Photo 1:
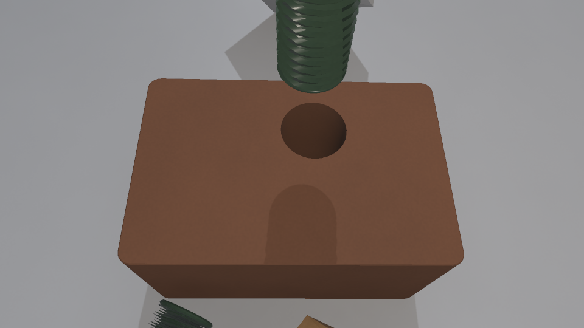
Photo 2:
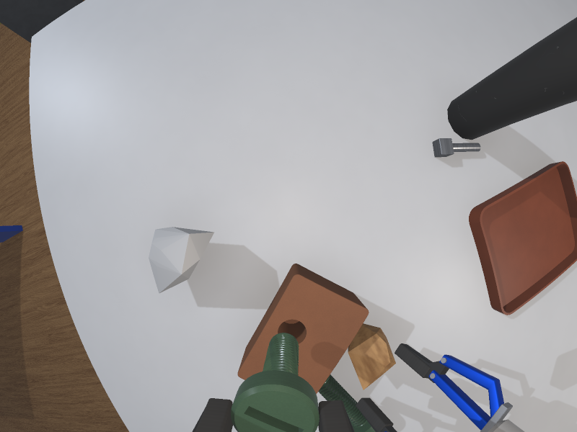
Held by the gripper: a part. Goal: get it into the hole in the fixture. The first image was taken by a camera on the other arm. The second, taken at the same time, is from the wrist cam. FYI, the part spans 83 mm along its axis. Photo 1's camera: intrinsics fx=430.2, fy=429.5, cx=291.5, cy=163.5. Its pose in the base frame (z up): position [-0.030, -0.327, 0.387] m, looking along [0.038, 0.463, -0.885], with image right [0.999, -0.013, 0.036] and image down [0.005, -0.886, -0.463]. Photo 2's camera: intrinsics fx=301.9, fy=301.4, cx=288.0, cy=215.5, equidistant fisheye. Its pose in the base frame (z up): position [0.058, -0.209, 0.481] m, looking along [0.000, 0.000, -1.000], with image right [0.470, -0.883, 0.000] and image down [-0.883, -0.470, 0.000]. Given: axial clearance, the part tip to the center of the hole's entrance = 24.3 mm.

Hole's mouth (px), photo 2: (292,332)
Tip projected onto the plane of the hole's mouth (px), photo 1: (306,116)
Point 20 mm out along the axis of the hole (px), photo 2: (292,343)
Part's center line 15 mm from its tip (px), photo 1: (315,26)
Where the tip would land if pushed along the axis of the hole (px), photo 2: (284,332)
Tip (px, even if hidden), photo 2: (283,345)
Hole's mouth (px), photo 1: (313,129)
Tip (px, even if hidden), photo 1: (312,67)
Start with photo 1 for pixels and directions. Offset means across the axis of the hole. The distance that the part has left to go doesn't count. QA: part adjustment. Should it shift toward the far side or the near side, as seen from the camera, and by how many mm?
Near side, 5.0 mm
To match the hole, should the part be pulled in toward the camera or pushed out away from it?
Pulled in
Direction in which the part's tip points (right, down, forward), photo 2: [0.04, 0.00, 1.00]
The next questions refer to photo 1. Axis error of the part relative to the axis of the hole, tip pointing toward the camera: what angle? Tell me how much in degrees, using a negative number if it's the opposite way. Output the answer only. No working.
2
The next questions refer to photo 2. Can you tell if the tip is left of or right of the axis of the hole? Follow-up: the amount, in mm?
Left, 5.8 mm
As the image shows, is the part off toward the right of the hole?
No
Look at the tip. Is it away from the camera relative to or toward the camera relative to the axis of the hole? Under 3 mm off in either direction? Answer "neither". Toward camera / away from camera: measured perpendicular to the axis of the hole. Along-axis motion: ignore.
neither
